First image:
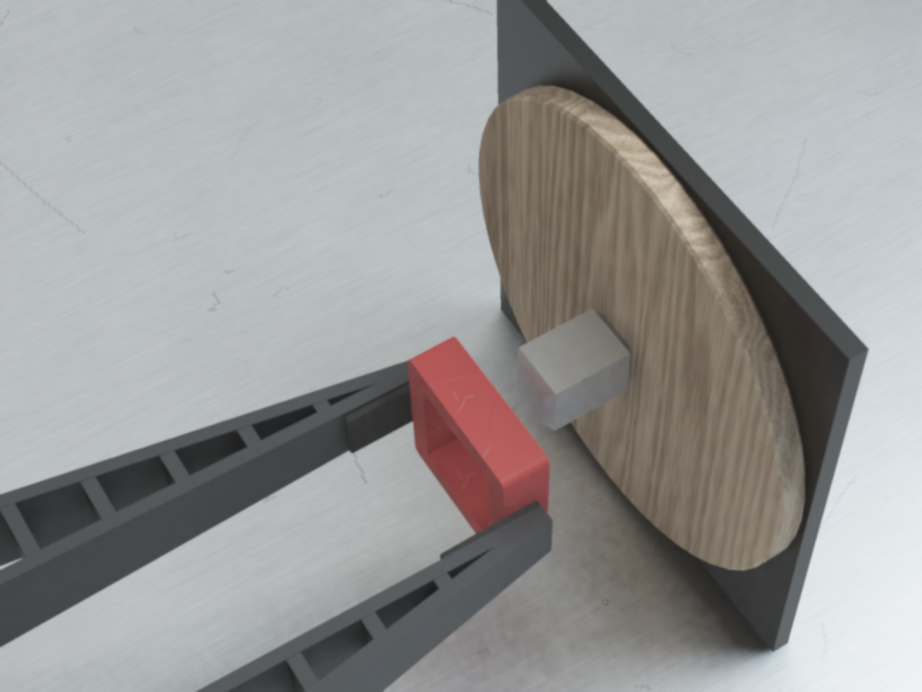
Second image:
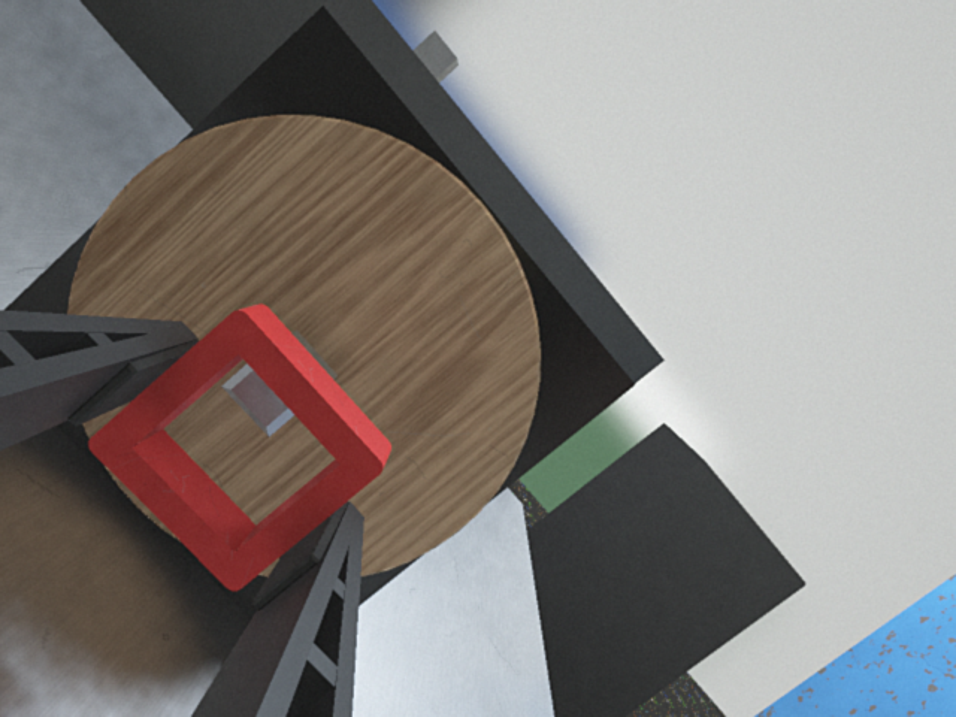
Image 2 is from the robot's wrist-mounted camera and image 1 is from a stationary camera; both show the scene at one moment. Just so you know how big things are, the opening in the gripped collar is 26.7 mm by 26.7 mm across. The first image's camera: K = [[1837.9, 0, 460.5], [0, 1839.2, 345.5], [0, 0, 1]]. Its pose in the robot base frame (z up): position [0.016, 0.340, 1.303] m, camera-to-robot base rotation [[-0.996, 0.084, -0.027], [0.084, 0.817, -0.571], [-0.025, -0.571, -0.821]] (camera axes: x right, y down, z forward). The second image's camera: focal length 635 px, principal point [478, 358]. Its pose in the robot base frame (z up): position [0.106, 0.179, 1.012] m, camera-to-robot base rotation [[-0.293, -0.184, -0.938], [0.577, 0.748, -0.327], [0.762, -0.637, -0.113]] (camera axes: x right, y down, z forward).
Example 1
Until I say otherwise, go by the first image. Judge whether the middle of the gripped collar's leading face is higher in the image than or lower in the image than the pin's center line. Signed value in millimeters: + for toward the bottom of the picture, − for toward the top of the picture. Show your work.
Leading end at [501, 442], pin at [529, 393]
Gap along the axis ≈ 11.3 mm
Pushed straight on, it lands at [543, 418]
Its miss has a component of 29.3 px toward the bottom of the picture
Scale that way ≈ 4.45 px/mm
Offset = 29.3 / 4.45 = 6.6 mm
=> 6.6
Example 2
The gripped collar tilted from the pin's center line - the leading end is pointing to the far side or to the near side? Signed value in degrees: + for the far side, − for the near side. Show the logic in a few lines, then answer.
Leading end at [501, 442]
10 mm back along its center line: [463, 463]
If it were straight, that would be at [463, 463]
The difference has a component of 0.0 px to the near side
At about 1.16 px/mm, that's 0.0 / 1.16 = 0.0 mm
Its back end leans asin(0.0 / 10) = 0° that way
=> 0
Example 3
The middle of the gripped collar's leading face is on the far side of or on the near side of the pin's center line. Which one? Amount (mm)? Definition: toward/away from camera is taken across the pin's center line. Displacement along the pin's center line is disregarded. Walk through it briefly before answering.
The first image: leading end at [501, 442], pin at [529, 393]
The second image: leading end at [258, 436], pin at [267, 392]
Let g be the gap along the axis, d the offset away from the first image's camera, and s the offset downward in the first image
s ≈ 6.6 mm
In the first image it looks 10.7 mm out along the axis: 0.95 g + 0.3 d = 10.7
In the second image it looks 6.5 mm out along the axis: 0.38 g + 0.85 d + 0.36 s = 6.5
Solving: g = 11.3 mm, d = -0.2 mm
=> Near side, 0.2 mm
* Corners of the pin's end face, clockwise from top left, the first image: [516, 362], [543, 397], [542, 423], [516, 389]
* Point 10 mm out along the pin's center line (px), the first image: [492, 413]
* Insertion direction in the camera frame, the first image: [0.85, -0.45, 0.28]
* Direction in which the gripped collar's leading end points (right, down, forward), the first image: [0.85, -0.45, 0.28]
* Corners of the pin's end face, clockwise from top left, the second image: [230, 389], [267, 357], [303, 395], [266, 427]
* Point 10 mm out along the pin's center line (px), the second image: [250, 404]
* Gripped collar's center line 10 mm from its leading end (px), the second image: [239, 453]
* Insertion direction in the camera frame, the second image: [0.00, -0.18, 0.98]
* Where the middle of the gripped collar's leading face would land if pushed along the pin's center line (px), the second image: [275, 421]
